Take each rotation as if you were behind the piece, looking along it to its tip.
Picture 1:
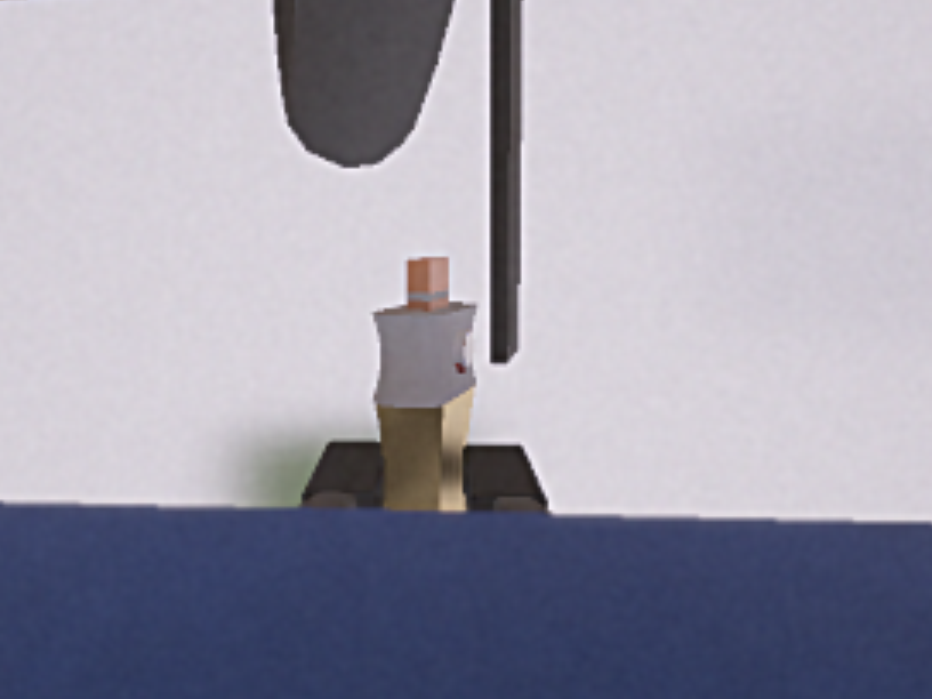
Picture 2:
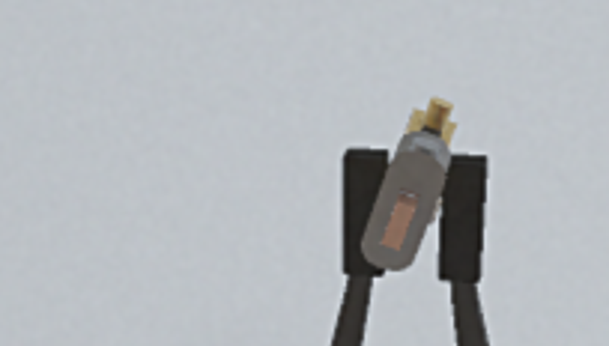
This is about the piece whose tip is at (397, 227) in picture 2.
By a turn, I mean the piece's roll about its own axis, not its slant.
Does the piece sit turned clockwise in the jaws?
no
